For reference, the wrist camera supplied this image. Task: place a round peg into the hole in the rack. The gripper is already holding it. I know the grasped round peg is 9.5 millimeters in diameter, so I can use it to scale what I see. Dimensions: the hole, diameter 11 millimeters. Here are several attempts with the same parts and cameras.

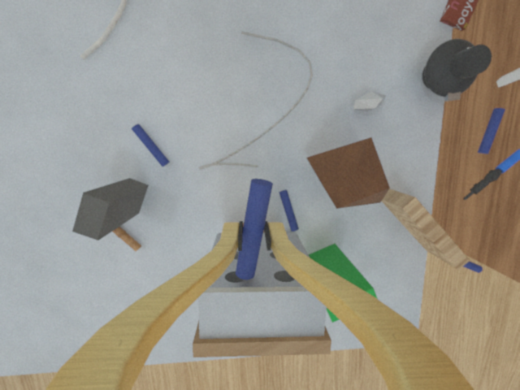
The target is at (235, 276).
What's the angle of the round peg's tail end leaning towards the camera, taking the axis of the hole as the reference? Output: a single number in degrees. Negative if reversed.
+7.8
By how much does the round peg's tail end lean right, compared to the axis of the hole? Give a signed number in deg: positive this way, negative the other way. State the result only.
+8.4
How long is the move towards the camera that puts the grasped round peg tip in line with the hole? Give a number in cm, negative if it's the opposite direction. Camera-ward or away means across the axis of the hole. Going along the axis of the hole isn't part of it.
-0.1

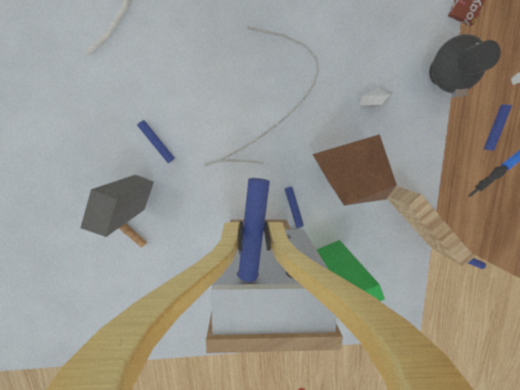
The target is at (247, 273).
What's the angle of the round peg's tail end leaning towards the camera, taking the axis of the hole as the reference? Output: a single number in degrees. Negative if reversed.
+1.2
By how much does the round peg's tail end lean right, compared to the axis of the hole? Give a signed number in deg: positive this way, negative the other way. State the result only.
+5.5
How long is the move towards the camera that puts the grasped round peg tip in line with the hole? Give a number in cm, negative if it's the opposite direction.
-0.4

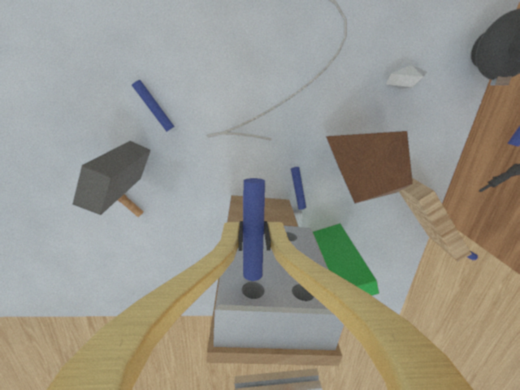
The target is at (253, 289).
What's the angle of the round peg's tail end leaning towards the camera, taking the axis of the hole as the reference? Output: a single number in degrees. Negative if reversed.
-6.9
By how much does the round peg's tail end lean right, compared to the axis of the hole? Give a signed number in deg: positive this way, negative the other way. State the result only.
-4.9
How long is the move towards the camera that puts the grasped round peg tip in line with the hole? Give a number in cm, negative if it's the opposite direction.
+0.5

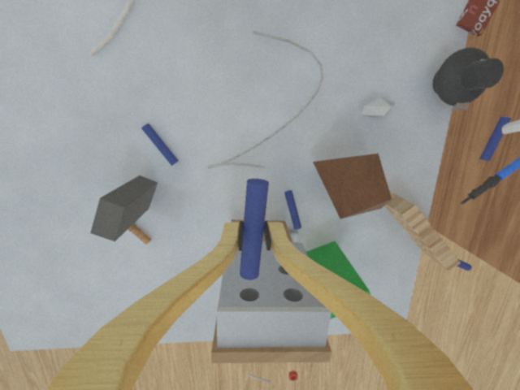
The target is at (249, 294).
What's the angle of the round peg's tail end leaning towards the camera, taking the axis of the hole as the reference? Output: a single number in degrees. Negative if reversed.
+1.5
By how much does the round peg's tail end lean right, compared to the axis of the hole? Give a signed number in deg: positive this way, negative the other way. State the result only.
+2.6
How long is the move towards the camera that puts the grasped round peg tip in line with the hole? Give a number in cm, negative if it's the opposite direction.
-1.0

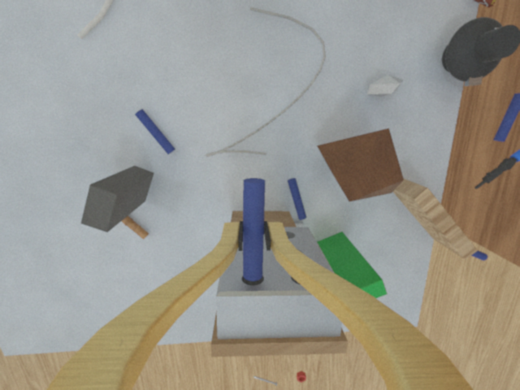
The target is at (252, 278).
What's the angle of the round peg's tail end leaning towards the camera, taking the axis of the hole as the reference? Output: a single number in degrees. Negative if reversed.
0.0
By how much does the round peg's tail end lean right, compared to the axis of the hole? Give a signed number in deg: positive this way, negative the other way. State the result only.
0.0
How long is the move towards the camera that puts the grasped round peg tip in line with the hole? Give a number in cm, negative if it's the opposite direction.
0.0

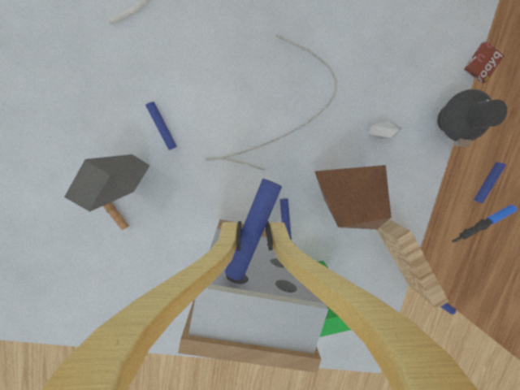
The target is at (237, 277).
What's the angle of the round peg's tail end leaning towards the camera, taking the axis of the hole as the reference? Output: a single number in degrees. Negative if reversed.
-0.7
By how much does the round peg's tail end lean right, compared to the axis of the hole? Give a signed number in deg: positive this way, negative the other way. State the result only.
+9.1
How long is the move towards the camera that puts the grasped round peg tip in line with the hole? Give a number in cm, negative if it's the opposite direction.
0.0

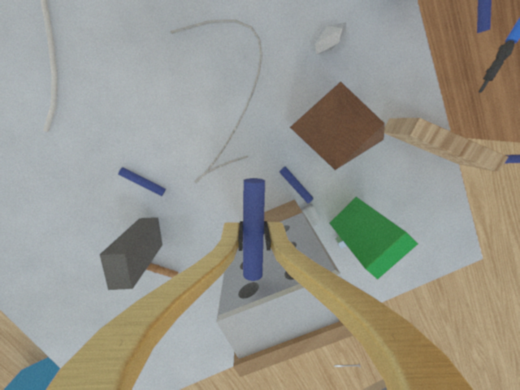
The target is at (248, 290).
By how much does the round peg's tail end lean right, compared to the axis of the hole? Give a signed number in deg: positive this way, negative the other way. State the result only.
+23.4
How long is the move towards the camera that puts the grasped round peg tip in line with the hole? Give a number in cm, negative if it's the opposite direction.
+0.1

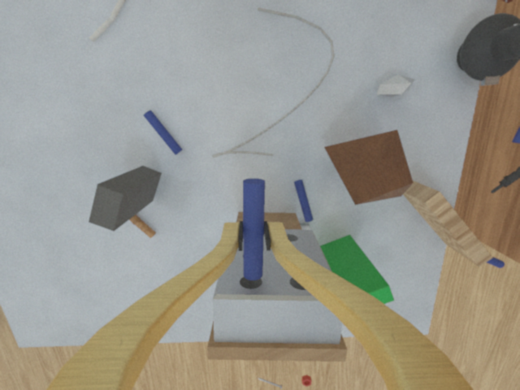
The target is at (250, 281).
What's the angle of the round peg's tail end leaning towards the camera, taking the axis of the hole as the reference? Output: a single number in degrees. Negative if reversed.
+1.7
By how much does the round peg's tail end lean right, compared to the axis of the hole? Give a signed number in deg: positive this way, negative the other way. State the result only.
-0.2
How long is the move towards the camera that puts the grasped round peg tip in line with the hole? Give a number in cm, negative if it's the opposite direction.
+0.2
